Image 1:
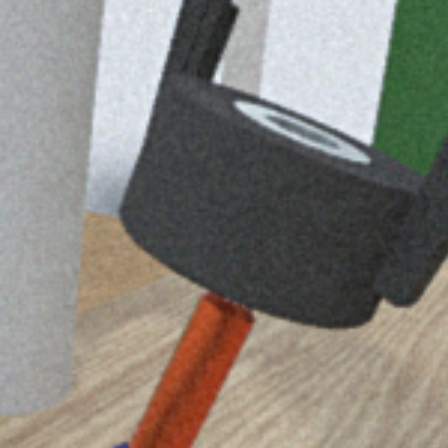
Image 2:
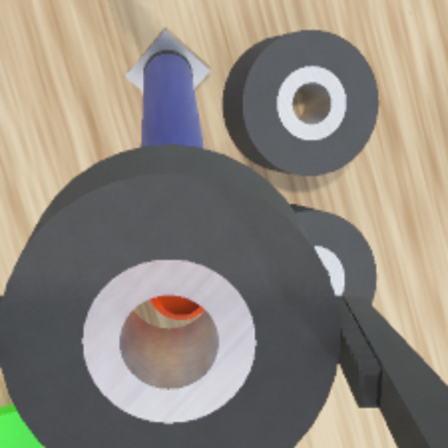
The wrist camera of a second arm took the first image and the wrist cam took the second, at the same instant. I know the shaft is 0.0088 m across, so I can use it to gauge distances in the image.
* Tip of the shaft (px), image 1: (232, 298)

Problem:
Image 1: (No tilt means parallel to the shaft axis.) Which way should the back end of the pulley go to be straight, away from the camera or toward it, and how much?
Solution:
Away from the camera, 7 degrees.

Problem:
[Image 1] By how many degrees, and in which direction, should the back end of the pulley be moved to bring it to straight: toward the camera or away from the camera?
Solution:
7°, away from the camera

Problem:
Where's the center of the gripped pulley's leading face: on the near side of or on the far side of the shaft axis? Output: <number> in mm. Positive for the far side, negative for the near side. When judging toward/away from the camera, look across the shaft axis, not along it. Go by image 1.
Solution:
-4.1

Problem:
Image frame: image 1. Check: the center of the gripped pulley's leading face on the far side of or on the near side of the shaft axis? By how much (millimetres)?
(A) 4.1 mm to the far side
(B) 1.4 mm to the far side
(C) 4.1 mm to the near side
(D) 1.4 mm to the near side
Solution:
C
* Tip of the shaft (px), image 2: (181, 295)
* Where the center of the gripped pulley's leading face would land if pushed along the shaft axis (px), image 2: (168, 269)
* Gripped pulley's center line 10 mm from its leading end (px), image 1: (275, 195)

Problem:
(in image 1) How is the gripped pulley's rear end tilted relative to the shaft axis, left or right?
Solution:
Left

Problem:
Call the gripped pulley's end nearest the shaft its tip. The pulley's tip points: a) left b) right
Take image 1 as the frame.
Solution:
b
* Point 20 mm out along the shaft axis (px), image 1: (298, 166)
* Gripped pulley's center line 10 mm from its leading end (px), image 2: (169, 315)
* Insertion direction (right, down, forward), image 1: [-0.43, 0.86, 0.29]
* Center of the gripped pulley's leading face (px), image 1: (245, 264)
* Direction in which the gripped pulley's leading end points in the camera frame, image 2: [0.00, -0.23, 0.97]
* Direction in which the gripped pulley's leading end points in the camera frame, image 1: [-0.36, 0.85, 0.39]
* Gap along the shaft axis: 5.7 mm
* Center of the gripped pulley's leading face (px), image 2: (169, 288)
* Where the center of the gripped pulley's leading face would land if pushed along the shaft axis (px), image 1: (227, 302)

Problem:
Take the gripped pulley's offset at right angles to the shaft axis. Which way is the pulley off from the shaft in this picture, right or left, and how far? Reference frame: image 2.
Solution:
Left, 1.5 mm
